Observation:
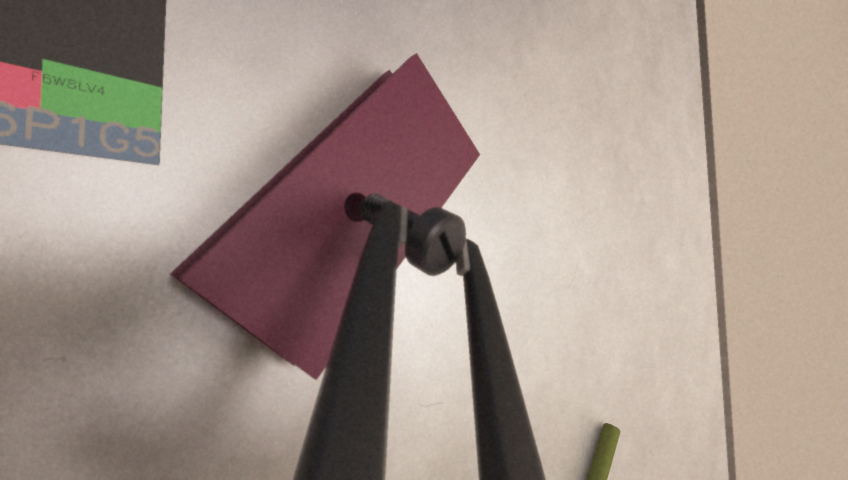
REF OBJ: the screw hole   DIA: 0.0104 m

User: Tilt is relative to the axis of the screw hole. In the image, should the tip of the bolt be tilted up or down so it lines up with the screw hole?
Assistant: down
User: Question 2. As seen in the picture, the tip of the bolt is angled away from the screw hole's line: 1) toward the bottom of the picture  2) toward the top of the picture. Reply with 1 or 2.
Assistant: 2
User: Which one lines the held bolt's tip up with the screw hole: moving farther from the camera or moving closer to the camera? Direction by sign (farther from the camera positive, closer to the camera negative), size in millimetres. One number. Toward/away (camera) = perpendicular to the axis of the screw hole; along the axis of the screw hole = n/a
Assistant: -0.4
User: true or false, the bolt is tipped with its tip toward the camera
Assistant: true
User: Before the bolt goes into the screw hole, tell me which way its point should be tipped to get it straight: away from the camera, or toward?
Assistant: Away
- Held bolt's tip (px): (370, 207)
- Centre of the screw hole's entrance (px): (357, 207)
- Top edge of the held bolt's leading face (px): (372, 193)
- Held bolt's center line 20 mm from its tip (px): (412, 229)
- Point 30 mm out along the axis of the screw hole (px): (410, 199)
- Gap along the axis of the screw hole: 7.9 mm
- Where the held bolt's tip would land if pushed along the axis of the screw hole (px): (358, 208)
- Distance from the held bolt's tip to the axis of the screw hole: 0.7 mm
